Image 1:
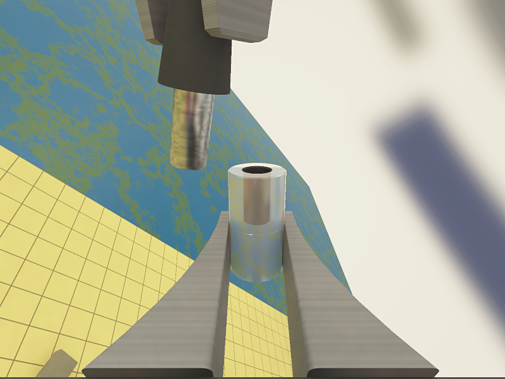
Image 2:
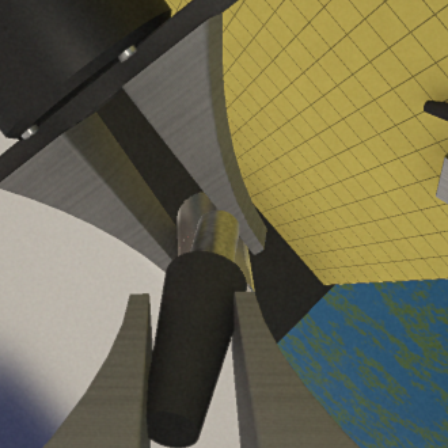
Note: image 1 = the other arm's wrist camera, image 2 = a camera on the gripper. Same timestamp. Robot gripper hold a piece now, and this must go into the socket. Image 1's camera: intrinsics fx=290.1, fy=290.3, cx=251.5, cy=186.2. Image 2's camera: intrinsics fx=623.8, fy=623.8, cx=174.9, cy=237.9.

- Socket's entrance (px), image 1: (257, 169)
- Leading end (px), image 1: (188, 163)
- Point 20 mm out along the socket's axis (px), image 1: (257, 109)
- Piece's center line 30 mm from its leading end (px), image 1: (199, 33)
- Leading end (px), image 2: (219, 226)
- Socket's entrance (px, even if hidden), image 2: (217, 303)
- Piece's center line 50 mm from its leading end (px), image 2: (174, 413)
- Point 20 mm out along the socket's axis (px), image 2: (221, 361)
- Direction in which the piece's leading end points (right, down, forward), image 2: [0.20, -0.61, 0.77]
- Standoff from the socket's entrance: 8.3 mm
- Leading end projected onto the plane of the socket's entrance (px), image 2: (217, 205)
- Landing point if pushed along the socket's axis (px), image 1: (190, 193)

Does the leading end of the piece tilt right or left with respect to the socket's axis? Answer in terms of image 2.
Right

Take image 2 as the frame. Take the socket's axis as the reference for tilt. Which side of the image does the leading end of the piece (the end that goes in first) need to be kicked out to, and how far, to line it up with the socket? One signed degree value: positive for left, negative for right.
12°

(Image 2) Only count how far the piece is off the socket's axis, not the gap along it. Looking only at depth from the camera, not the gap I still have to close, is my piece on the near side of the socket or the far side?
It's on the near side.

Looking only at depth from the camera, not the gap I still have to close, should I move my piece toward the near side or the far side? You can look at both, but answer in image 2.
Toward the far side.

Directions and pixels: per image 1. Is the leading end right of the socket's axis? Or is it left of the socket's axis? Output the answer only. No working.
Left

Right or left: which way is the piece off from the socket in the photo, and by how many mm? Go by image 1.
Left, 20.1 mm
